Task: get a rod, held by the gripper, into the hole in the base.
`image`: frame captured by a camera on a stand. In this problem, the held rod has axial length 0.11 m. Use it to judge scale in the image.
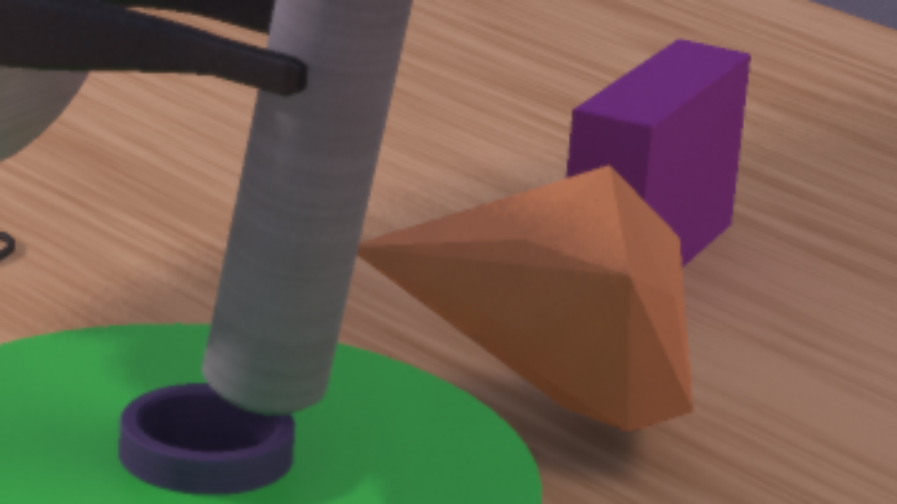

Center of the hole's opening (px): [208, 419]
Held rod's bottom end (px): [262, 386]
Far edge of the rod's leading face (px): [264, 359]
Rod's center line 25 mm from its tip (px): [287, 271]
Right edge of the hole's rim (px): [276, 422]
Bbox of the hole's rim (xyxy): [139, 390, 275, 450]
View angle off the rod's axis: 59.9°
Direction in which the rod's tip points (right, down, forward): [-0.21, 0.91, 0.36]
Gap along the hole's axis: 8.6 mm
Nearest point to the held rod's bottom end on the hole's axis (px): [210, 378]
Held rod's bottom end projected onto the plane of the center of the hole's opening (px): [260, 427]

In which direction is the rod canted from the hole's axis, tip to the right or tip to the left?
Left

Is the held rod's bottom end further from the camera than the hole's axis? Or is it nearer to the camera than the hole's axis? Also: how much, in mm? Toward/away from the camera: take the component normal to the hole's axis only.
Nearer, 2.3 mm

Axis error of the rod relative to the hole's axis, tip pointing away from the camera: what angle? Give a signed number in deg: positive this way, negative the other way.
5.4

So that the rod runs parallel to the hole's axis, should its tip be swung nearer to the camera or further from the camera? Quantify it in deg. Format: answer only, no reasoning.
Nearer, 5.4°
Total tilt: 9.0°
